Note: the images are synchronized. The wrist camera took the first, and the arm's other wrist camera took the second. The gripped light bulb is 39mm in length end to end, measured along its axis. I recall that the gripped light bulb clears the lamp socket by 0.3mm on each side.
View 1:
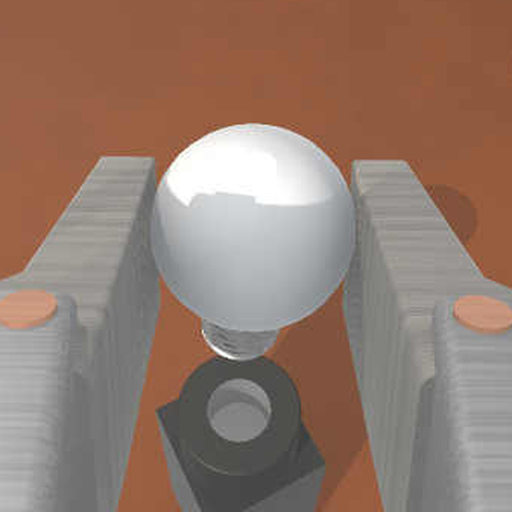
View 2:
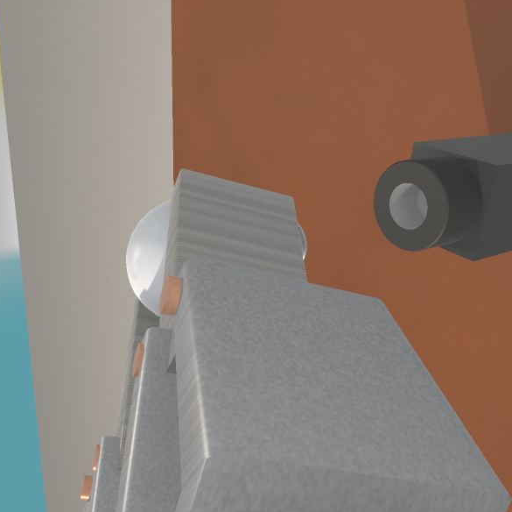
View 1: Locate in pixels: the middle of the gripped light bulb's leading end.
(240, 325)
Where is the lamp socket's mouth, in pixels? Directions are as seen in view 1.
(239, 409)
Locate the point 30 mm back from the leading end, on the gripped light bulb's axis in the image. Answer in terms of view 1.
(254, 212)
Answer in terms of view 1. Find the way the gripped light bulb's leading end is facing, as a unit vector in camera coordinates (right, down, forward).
[-0.07, 0.64, 0.77]
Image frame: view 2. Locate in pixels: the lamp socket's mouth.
(407, 206)
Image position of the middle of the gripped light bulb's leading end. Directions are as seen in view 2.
(290, 242)
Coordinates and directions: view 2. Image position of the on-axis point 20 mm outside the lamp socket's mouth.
(354, 216)
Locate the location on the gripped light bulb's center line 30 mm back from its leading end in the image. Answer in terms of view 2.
(176, 262)
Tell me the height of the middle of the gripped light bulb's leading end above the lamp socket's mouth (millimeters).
44.0 mm
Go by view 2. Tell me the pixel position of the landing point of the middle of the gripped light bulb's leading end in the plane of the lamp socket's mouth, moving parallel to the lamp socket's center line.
(417, 217)
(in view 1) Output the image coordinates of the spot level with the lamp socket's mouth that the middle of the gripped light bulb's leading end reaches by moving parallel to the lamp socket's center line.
(239, 431)
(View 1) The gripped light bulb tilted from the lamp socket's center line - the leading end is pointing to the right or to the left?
left
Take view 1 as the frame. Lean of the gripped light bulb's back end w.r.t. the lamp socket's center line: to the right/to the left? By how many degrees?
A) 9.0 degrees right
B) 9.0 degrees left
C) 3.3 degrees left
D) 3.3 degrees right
D
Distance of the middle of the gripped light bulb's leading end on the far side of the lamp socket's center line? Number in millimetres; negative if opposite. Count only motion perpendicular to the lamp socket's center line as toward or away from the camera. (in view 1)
-4.3
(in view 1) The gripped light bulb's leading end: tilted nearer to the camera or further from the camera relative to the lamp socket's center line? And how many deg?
further, 1.0 degrees
